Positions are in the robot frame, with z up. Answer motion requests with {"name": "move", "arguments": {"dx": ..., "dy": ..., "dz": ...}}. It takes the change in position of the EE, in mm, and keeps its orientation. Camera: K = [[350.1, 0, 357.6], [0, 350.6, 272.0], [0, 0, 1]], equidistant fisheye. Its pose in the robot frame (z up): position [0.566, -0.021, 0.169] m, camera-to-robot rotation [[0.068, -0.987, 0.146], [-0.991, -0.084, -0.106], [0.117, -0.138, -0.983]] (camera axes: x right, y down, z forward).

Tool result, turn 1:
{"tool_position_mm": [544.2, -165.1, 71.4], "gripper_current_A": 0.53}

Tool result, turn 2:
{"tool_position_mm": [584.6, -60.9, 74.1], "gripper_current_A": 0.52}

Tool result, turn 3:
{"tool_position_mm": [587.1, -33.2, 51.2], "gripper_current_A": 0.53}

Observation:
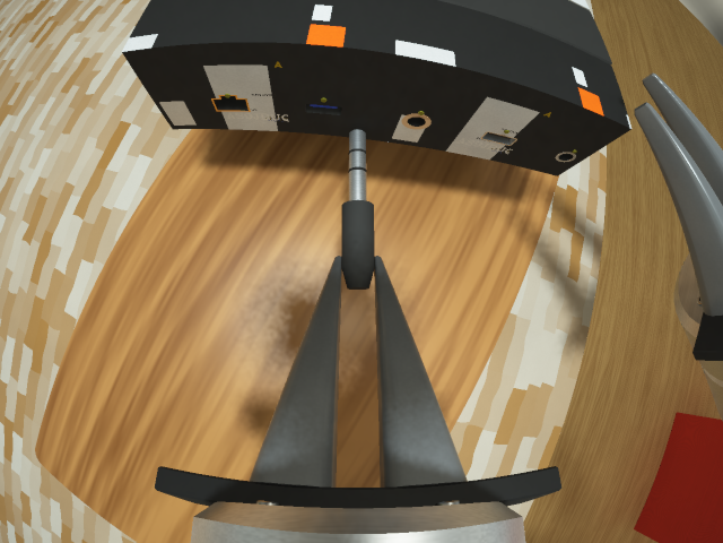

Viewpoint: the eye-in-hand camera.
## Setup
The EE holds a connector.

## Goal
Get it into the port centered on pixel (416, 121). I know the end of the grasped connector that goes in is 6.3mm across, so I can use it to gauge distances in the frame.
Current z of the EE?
51.2 mm
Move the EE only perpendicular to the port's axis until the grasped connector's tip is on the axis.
{"name": "move", "arguments": {"dx": 0.0, "dy": -20.0, "dz": 11.0}}
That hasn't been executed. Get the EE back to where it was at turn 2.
{"name": "move", "arguments": {"dx": -2.5, "dy": -27.7, "dz": 22.9}}
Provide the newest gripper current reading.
0.53 A
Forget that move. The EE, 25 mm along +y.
{"name": "move", "arguments": {"dx": 0.0, "dy": 25.0, "dz": 0.0}}
